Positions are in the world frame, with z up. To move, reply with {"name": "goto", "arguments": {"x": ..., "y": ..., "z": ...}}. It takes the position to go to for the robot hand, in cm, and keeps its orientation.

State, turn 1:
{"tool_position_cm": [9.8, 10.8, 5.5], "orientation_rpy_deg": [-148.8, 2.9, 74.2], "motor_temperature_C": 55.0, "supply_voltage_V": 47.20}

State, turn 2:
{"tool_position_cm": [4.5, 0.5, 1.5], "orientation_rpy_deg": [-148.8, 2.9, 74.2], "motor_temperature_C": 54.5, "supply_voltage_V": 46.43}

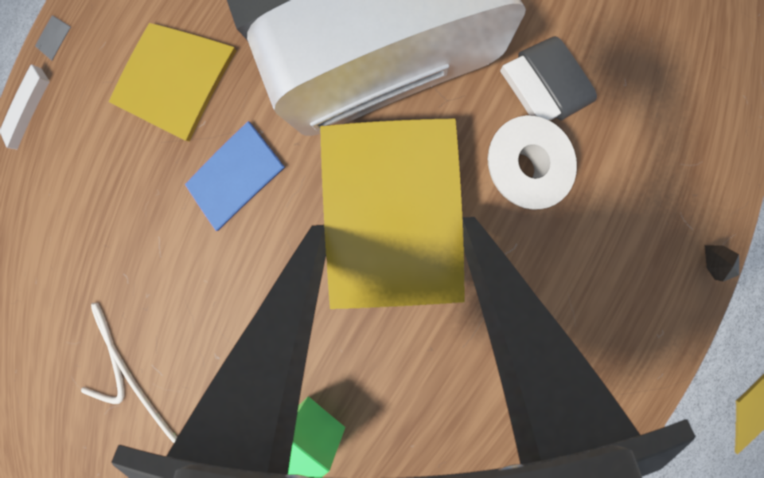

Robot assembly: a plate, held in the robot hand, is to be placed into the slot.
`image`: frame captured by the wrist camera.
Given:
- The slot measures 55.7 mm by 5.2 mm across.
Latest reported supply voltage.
46.43 V

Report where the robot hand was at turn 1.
[9.8, 10.8, 5.5]

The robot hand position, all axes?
[4.5, 0.5, 1.5]
